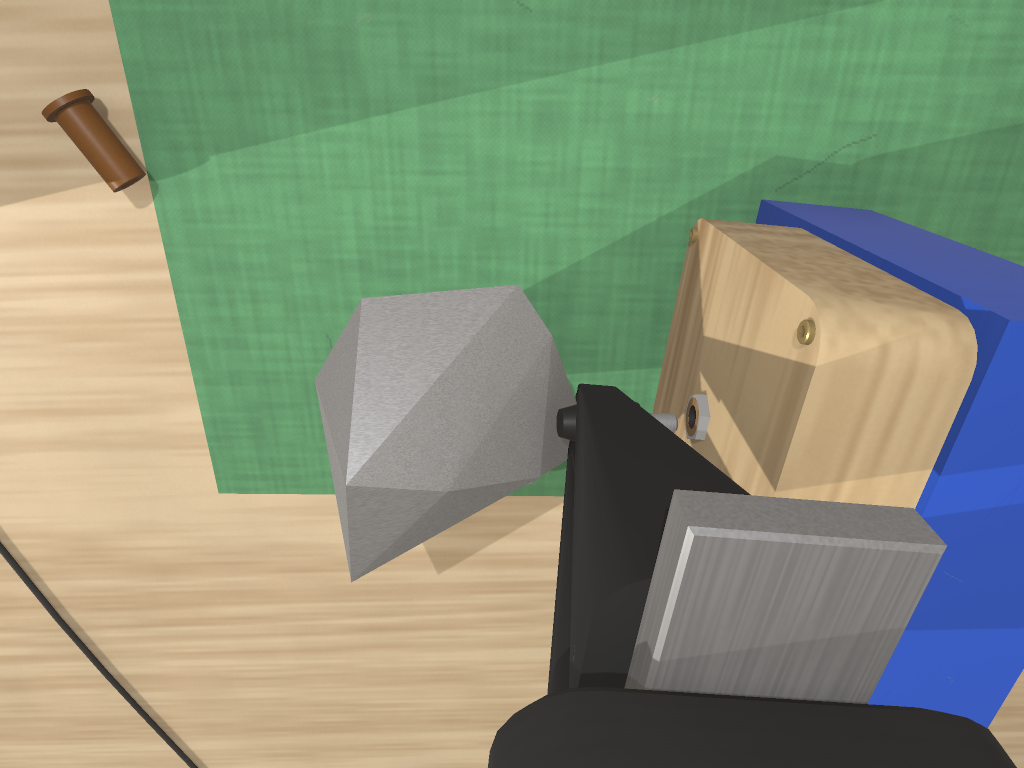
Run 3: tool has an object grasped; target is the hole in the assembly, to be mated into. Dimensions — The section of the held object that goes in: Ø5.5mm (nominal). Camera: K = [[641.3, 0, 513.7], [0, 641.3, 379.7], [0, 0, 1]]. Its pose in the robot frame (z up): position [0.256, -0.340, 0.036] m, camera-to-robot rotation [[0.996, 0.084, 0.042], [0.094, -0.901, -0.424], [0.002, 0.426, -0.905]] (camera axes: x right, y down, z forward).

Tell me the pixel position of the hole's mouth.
(692, 417)

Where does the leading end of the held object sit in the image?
(675, 423)

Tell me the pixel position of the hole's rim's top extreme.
(693, 405)

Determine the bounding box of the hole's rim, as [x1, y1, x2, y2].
[688, 405, 696, 428]

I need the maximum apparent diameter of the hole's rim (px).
24

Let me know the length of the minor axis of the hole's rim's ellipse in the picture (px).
8

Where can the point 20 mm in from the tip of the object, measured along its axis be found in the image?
(603, 423)

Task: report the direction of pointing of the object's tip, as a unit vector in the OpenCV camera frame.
[0.98, 0.02, 0.19]

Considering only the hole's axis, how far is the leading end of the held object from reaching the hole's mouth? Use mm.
3.5 mm

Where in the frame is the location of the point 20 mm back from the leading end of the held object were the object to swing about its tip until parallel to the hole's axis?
(600, 417)

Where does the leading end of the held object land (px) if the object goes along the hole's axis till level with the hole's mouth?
(687, 424)

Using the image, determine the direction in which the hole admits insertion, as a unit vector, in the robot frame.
[1.00, 0.00, 0.00]

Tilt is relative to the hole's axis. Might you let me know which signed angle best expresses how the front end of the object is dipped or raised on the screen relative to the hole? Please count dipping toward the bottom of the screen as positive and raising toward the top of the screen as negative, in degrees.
-4°

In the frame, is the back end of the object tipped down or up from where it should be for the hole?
down

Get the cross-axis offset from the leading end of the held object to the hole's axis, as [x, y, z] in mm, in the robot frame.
[0.0, 3.2, 1.7]

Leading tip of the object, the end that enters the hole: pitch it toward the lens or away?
Toward the lens

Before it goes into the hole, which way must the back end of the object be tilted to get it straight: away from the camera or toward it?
The back end must be tilted 8° away from the camera.

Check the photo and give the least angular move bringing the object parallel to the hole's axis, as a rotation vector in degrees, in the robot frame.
[0, -9, 0]

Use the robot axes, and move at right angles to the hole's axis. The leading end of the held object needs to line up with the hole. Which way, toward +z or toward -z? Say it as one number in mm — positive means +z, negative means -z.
1.7

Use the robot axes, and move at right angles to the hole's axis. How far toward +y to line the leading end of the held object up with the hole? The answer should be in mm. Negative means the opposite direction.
3.2

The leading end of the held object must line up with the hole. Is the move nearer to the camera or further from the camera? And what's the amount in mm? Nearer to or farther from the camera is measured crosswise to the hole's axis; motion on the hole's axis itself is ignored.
3.0 mm nearer

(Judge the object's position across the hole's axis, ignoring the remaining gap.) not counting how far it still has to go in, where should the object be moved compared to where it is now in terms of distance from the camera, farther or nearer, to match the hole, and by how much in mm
nearer, 3.0 mm
